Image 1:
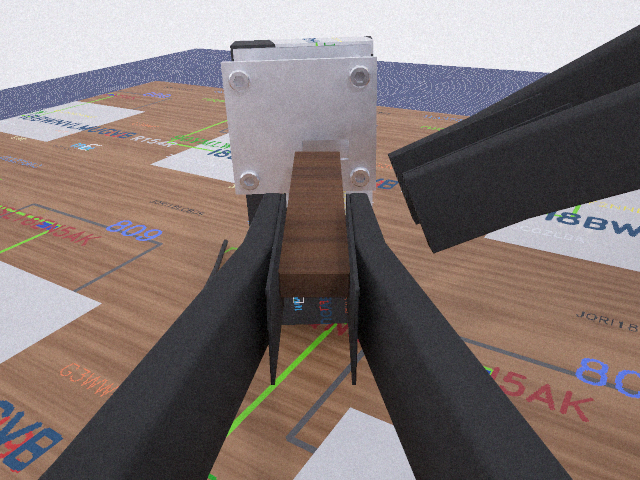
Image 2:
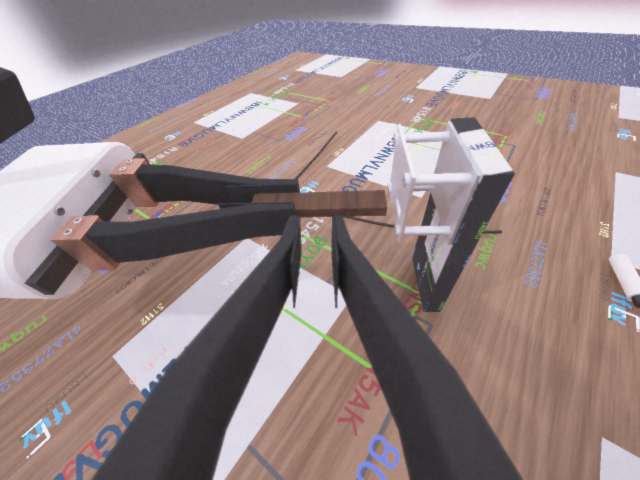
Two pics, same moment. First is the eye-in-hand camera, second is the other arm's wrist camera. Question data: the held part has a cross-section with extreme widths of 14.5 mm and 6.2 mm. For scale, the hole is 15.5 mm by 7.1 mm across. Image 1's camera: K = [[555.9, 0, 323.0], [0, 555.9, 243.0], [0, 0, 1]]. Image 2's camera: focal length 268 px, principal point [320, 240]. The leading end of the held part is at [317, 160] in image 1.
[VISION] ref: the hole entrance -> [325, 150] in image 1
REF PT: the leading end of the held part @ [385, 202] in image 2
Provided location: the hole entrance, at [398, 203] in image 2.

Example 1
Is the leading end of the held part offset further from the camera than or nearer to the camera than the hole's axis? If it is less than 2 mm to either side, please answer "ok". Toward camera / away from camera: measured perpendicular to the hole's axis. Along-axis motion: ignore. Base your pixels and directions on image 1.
ok
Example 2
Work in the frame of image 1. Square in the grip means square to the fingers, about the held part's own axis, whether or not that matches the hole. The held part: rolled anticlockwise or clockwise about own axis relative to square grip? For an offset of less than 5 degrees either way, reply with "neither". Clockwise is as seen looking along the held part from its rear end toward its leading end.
neither
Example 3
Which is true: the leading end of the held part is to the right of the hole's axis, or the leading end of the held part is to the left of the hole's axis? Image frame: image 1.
left
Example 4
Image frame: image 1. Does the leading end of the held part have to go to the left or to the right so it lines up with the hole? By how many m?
right, 0.0026 m
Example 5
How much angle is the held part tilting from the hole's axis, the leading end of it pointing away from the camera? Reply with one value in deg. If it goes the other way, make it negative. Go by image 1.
0.0
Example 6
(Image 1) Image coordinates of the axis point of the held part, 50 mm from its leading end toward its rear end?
[315, 227]
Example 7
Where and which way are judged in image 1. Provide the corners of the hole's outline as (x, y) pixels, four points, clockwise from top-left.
[301, 140], [348, 139], [348, 159], [303, 161]
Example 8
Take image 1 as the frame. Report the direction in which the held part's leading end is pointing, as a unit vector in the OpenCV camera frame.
[0.00, -0.46, 0.89]
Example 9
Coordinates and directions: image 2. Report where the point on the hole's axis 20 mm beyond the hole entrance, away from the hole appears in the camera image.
[361, 204]
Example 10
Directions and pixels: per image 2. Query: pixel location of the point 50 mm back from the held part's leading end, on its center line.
[298, 204]
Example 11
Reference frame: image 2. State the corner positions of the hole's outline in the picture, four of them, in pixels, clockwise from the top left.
[397, 189], [401, 208], [399, 218], [395, 199]
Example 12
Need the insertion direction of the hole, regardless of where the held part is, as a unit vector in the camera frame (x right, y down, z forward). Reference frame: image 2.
[0.99, -0.01, -0.10]
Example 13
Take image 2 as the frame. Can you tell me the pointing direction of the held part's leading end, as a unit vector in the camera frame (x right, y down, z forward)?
[0.99, -0.01, -0.10]
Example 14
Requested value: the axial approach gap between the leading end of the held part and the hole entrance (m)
0.0064 m
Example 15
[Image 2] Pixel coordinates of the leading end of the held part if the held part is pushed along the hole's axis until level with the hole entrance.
[397, 202]
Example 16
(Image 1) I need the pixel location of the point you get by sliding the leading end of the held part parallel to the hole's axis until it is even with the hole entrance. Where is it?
[317, 154]
